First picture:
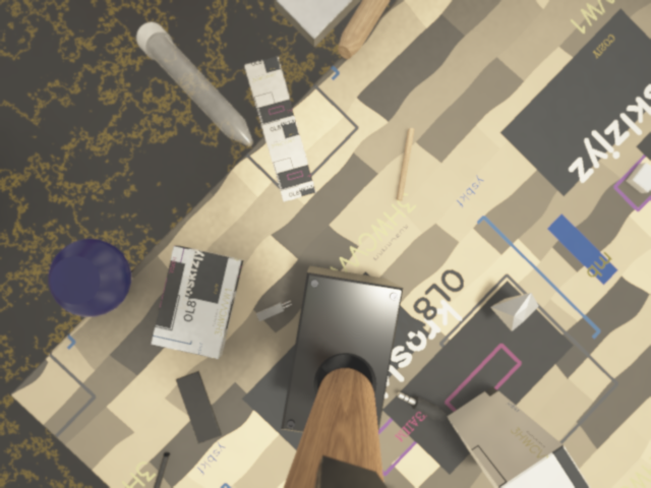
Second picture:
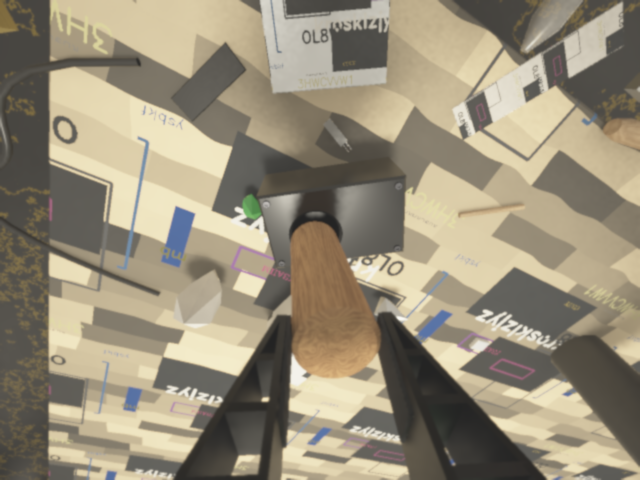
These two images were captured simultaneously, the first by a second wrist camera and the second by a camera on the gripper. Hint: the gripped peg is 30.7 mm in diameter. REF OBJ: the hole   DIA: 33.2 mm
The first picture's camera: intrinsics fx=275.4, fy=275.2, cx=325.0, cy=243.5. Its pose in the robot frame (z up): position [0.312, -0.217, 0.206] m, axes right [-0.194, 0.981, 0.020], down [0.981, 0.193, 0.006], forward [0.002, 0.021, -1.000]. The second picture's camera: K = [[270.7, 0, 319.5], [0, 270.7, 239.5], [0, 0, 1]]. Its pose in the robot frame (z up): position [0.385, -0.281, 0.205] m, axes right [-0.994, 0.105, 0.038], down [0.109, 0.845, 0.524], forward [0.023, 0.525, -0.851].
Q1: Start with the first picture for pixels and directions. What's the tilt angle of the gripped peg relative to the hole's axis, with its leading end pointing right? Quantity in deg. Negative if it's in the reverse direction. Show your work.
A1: Leading end at [346, 395]
50 mm back along its center line: [339, 453]
If it were straight, that would be at [359, 470]
The difference has a component of 16.7 px left
At about 2.68 px/mm, that's 16.7 / 2.68 = 6.2 mm
Its back end leans asin(6.2 / 50) = 7° that way, so its leading end points right
Answer: 7
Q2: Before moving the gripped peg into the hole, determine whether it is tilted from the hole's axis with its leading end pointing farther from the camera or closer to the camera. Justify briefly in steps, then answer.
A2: If it were straight, the gripped peg would be seen about 30° from end-on
It's seen about 23° from end-on
Its back end leans 30 - 23 = 7° closer to the camera, so its leading end points farther from the camera
Answer: Farther
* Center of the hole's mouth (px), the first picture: [345, 384]
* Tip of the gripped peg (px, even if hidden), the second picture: [314, 242]
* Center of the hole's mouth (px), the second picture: [315, 235]
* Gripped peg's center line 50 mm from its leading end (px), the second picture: [322, 281]
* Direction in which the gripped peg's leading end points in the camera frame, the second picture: [-0.11, -0.36, 0.93]
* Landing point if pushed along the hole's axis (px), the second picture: [313, 235]
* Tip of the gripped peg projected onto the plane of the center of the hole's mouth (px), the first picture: [344, 386]
